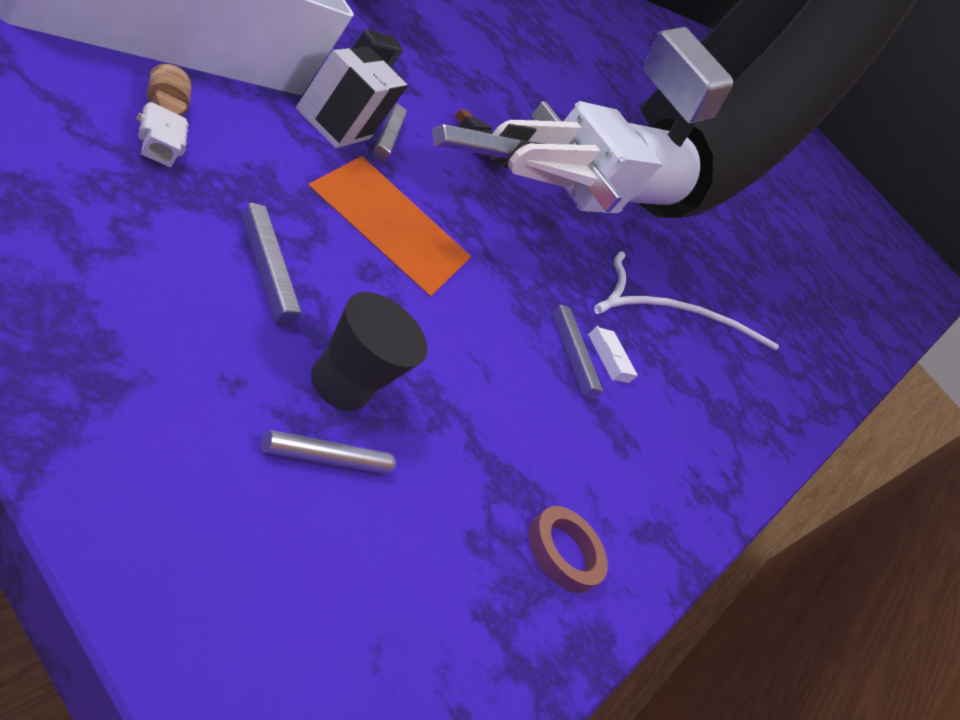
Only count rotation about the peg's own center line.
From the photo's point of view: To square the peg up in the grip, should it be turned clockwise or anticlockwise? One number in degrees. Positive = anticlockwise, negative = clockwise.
31.1

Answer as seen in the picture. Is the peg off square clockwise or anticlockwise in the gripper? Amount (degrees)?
31.1 deg clockwise

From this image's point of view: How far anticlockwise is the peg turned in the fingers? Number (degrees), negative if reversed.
-31.1

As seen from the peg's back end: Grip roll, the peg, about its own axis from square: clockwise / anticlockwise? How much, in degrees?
31.1 deg anticlockwise
